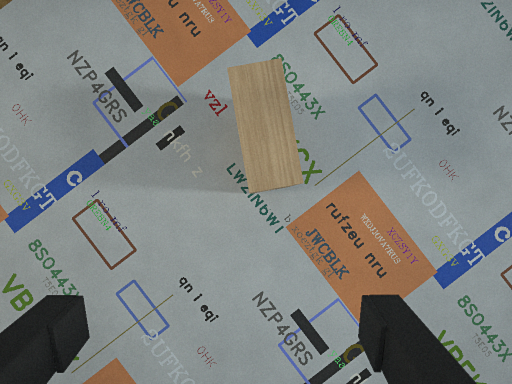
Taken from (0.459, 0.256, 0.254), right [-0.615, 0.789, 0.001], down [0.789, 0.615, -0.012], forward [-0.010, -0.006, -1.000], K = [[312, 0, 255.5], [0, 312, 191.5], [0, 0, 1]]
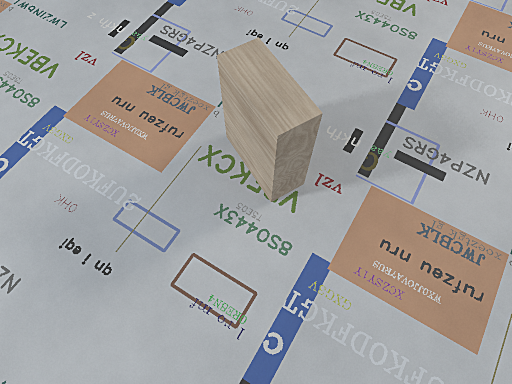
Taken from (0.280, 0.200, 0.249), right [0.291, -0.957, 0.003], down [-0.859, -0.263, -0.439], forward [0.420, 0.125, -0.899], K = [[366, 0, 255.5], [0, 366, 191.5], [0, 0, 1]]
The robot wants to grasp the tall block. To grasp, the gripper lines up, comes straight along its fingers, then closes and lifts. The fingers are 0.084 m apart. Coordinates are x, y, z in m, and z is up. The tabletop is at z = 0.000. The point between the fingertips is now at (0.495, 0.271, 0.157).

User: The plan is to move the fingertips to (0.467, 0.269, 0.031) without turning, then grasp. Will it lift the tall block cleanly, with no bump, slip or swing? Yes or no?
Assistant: No
